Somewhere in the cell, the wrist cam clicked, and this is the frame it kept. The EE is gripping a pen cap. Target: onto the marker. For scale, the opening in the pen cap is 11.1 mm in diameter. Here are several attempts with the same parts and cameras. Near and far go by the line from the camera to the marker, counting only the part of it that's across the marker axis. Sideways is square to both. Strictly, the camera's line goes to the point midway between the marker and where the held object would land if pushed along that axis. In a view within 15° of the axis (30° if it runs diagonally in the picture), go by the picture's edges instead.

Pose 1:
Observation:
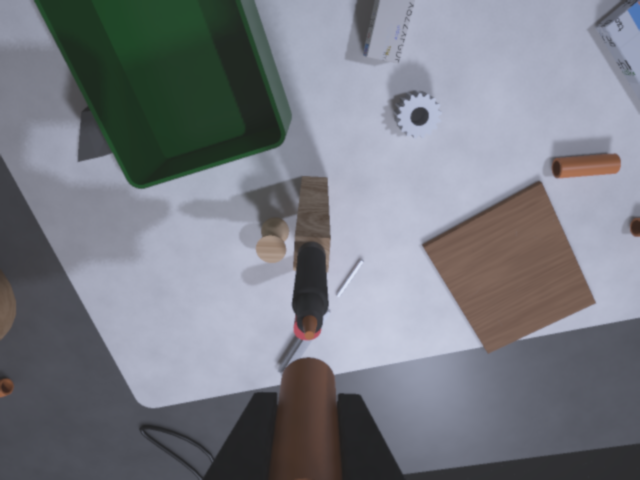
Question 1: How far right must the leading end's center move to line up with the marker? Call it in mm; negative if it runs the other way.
0
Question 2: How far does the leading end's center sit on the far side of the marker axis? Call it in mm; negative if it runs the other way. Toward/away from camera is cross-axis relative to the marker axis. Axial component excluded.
0
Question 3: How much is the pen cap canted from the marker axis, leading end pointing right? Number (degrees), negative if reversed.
0

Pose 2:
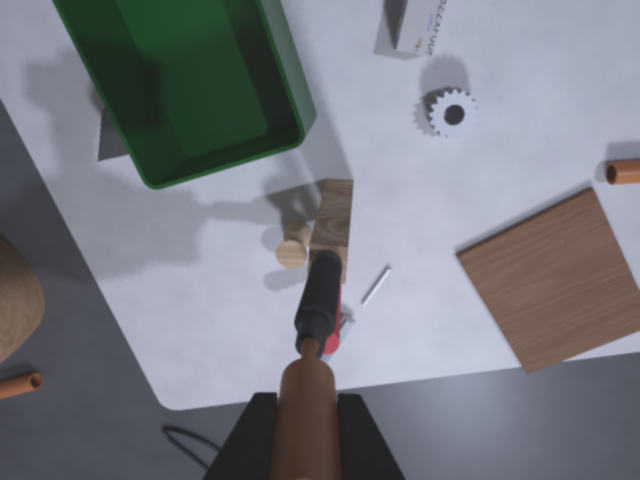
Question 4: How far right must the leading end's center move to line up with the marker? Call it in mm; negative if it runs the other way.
-1
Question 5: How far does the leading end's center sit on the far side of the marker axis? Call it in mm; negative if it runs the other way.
1
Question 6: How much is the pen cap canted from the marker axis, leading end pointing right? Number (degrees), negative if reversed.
-5

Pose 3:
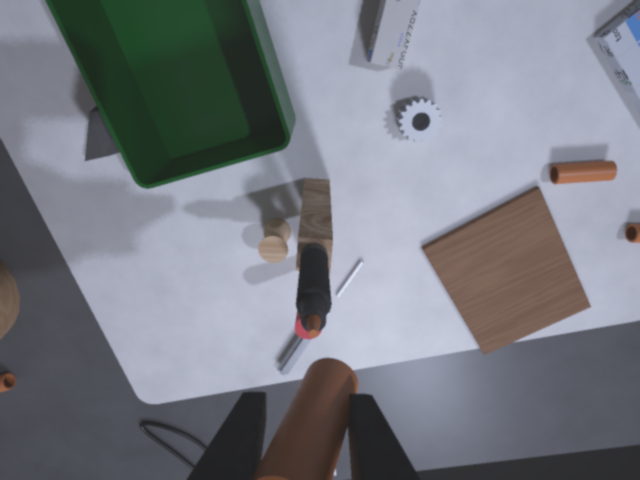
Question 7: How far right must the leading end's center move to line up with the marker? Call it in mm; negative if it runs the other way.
-5
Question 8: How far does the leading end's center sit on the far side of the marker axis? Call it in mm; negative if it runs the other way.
-2
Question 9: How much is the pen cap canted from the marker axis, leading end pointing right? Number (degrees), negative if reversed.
15

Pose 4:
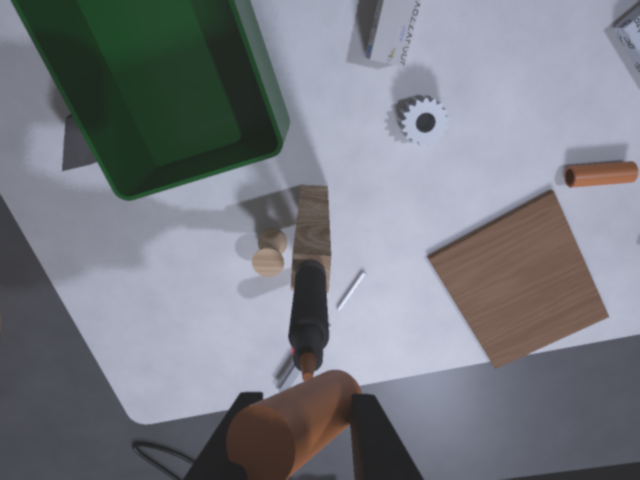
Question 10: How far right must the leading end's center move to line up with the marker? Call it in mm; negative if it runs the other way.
-8
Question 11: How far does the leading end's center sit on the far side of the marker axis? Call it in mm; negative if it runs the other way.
0
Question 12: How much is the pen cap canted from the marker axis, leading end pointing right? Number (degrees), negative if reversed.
23

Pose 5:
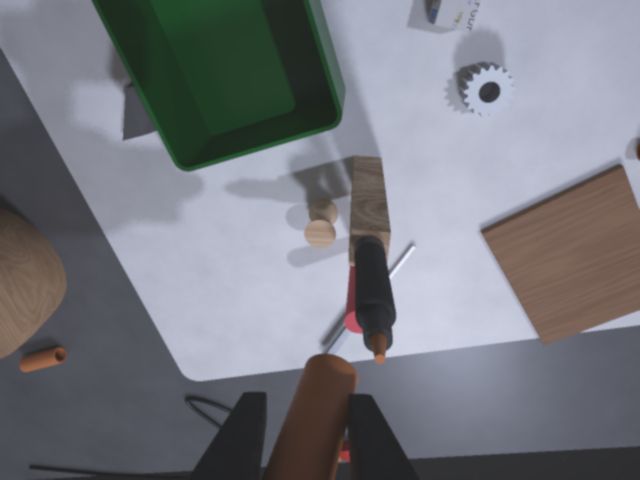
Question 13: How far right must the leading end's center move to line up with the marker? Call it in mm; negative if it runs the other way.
14
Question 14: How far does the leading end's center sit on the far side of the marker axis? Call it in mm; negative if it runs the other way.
-4
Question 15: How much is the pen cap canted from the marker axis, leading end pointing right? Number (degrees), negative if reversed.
12

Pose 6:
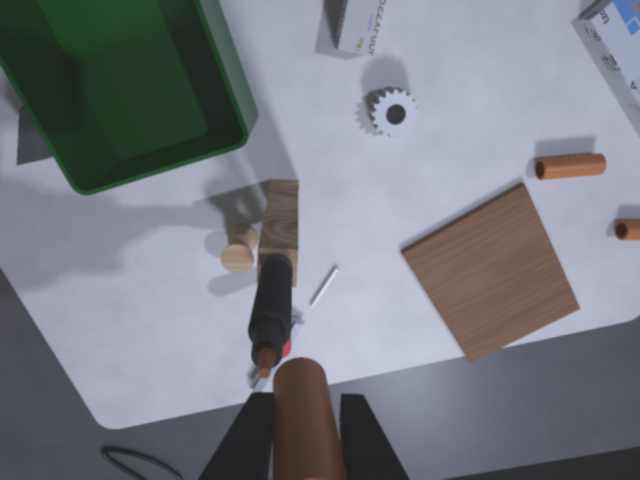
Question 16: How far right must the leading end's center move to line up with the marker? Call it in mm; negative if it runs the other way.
-10
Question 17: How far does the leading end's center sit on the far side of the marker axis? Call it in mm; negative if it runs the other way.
0
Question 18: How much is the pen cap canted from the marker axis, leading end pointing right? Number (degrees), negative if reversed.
-3

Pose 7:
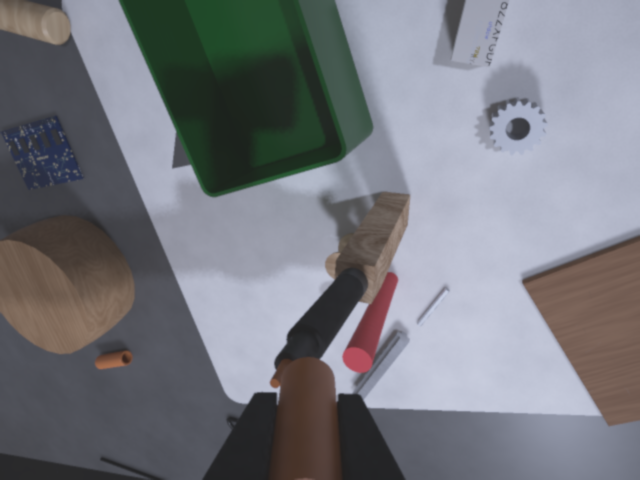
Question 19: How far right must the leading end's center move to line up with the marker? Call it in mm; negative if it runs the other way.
-7
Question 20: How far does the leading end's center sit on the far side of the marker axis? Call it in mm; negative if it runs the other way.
-10
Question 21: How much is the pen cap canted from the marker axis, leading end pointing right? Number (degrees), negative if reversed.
-17

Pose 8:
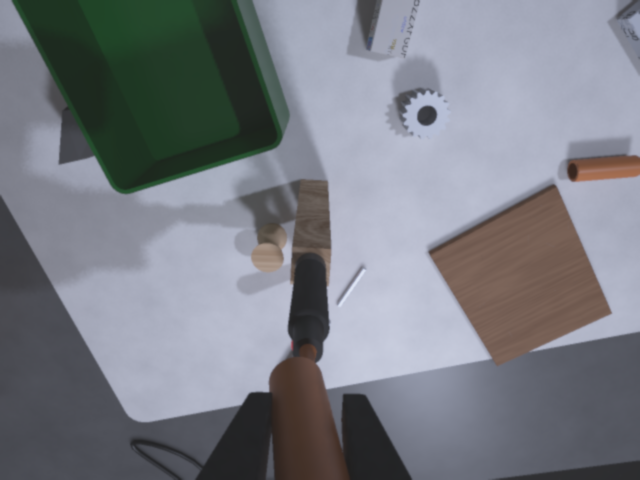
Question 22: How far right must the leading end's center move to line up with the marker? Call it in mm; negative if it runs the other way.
3
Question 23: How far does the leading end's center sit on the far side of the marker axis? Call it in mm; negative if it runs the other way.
0
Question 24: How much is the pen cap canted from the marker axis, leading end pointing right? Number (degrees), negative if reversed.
-8
